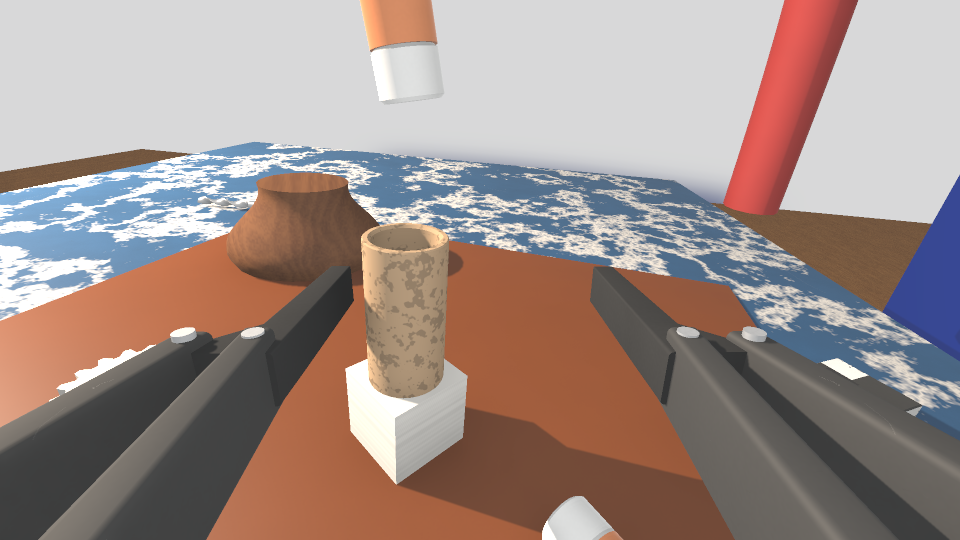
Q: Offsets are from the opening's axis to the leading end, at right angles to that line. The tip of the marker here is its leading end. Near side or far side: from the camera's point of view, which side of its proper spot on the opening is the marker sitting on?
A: Far side
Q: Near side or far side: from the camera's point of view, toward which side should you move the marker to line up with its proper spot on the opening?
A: Near side
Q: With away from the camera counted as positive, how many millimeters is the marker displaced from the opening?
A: 4.2 mm
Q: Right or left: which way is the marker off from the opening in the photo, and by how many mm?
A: Right, 2.2 mm
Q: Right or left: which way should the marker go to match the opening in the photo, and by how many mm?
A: Left, 2.2 mm
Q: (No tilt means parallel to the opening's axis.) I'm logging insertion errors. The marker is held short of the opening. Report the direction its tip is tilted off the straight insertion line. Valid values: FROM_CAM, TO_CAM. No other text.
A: TO_CAM
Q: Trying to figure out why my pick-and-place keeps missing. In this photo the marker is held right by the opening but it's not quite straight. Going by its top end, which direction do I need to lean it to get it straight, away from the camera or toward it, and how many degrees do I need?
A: Toward the camera, 4°
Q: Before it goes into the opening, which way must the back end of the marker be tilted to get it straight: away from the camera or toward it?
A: The back end must be tilted 4° toward the camera.
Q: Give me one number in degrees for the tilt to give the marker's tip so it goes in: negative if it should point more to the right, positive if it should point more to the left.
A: +11°
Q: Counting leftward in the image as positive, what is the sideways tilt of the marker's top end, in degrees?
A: 11°
